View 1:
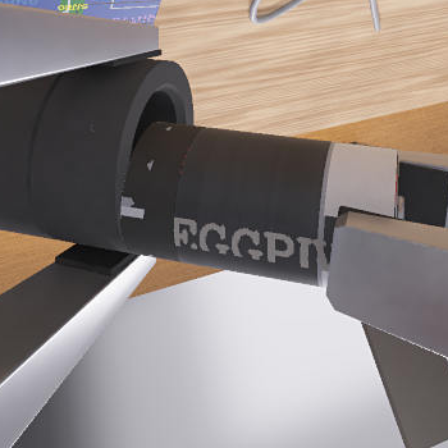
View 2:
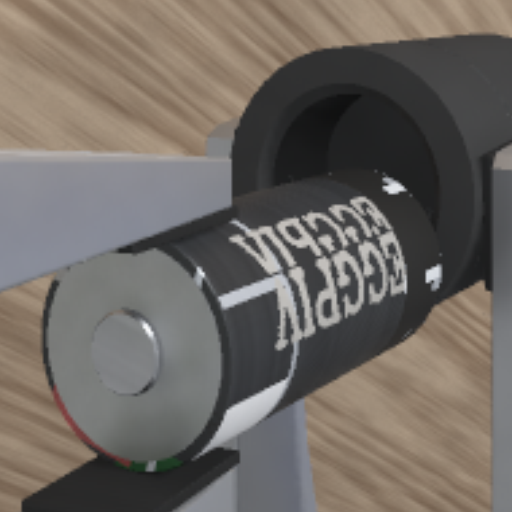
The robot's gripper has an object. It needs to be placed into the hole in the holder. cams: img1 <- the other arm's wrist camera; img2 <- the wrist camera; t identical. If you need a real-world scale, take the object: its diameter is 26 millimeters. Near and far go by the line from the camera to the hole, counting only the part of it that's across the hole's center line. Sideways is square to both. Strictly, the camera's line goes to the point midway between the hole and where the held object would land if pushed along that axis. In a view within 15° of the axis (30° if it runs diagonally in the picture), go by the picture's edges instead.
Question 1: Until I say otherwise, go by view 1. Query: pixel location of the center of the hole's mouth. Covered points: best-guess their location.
(160, 153)
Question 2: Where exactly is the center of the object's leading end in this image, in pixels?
(148, 185)
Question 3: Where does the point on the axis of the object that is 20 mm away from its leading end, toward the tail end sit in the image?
(241, 198)
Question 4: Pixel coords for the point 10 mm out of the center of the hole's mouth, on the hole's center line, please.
(202, 158)
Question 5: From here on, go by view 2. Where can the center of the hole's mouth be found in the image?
(345, 188)
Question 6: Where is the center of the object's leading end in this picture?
(360, 258)
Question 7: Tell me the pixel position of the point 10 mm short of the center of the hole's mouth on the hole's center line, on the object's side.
(309, 199)
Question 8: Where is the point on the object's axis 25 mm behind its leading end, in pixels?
(262, 298)
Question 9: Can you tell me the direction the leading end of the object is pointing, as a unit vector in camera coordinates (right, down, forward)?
[0.44, 0.01, 0.90]
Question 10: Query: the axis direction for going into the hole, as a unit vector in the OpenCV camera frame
[0.44, 0.00, 0.90]
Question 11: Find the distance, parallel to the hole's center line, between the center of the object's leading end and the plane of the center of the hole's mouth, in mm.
1.7 mm
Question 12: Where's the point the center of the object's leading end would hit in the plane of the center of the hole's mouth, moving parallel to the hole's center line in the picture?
(366, 256)
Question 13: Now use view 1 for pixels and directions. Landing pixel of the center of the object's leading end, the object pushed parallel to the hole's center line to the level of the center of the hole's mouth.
(141, 184)
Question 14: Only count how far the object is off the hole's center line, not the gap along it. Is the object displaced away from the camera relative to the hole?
No
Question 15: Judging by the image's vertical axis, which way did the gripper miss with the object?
Down
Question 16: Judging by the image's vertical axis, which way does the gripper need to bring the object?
Up
